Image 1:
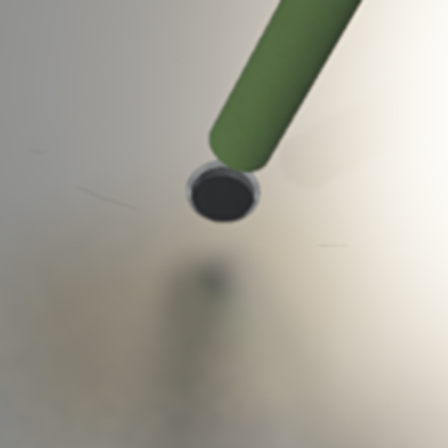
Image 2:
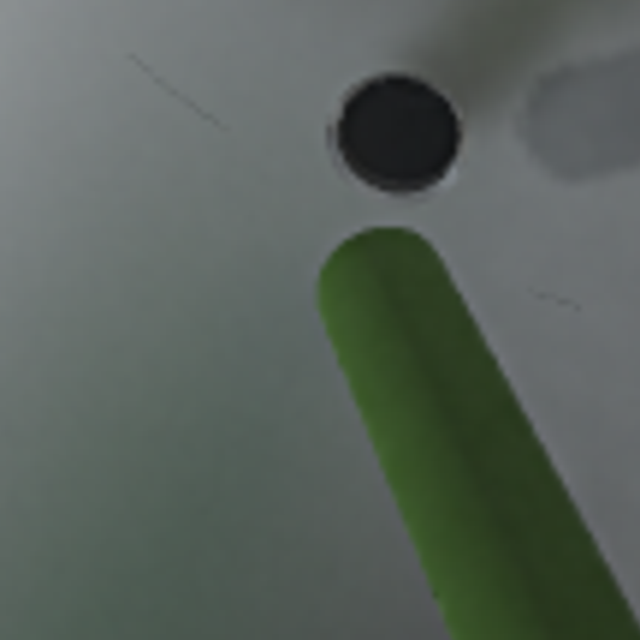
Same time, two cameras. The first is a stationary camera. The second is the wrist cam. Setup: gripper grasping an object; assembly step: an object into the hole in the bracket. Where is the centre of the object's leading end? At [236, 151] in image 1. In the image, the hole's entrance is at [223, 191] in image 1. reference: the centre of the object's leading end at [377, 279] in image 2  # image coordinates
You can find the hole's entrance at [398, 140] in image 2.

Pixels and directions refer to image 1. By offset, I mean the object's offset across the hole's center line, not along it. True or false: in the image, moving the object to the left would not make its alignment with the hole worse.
True

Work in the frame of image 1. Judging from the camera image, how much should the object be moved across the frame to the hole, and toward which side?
1.3 mm toward the left

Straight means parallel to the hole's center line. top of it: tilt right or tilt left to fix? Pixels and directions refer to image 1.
left

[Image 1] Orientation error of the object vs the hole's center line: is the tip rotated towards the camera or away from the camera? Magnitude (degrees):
6.7 degrees towards

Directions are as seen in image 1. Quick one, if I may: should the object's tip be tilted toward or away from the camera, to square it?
Away

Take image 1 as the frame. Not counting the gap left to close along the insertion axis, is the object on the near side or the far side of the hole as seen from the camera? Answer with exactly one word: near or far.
near

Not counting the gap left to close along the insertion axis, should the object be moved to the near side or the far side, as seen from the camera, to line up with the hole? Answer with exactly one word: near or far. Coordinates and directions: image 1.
far
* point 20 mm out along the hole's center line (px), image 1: [228, 94]
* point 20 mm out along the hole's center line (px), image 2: [358, 284]
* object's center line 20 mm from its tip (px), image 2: [460, 455]
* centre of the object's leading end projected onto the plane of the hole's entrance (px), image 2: [401, 186]
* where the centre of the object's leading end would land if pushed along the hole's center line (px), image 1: [232, 212]

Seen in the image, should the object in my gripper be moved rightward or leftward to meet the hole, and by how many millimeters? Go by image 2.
Leftward, 0.9 mm
